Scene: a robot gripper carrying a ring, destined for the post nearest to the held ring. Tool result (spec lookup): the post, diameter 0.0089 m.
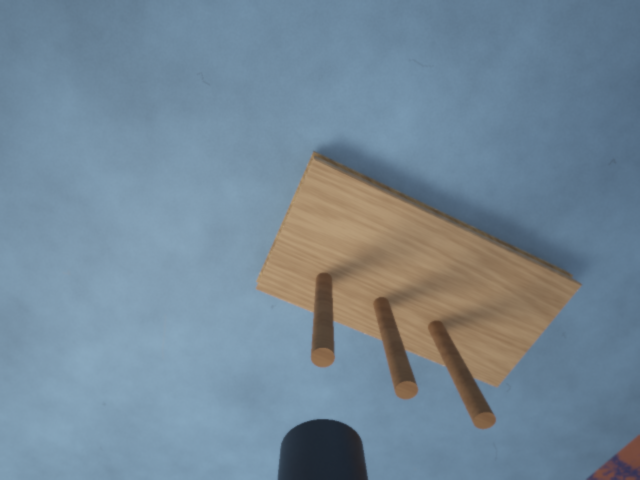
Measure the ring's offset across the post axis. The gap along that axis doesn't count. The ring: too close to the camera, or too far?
Too far
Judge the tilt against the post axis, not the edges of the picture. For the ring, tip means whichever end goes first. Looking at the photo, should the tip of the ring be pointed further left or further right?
It should be pointed further right.
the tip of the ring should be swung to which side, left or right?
right
